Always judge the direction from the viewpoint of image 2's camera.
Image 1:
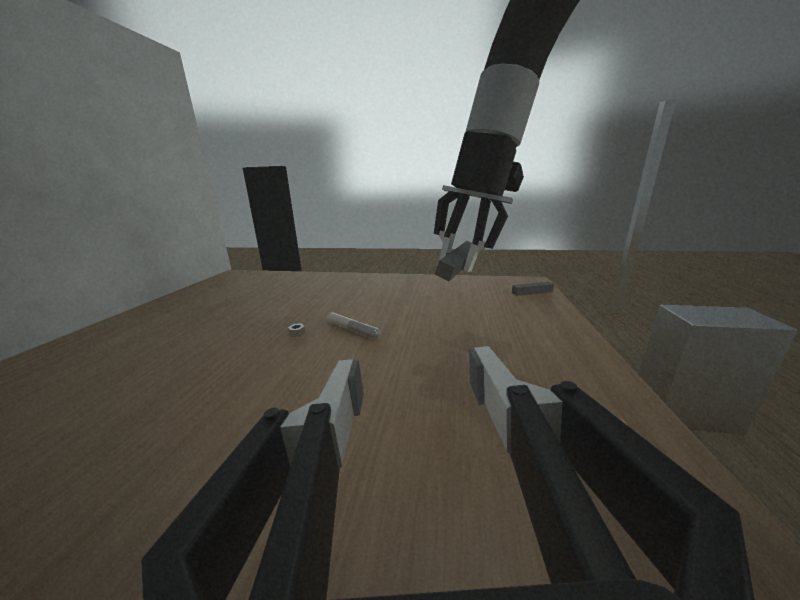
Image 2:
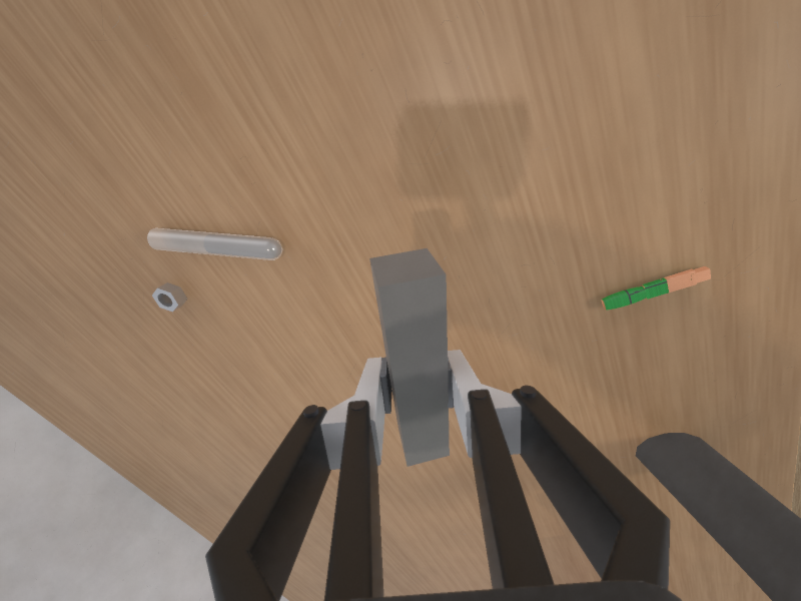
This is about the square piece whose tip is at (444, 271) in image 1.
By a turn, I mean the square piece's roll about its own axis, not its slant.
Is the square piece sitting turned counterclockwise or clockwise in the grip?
counterclockwise
